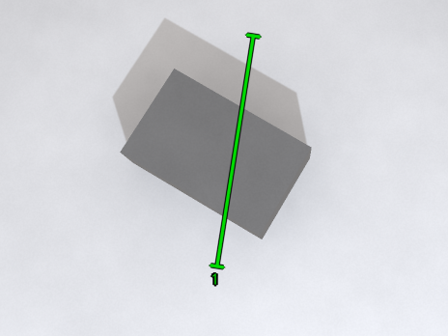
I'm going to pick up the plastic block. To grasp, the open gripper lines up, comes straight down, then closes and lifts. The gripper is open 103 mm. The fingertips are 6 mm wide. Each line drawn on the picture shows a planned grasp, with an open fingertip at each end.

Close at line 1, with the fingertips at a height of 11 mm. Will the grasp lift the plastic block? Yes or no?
Yes
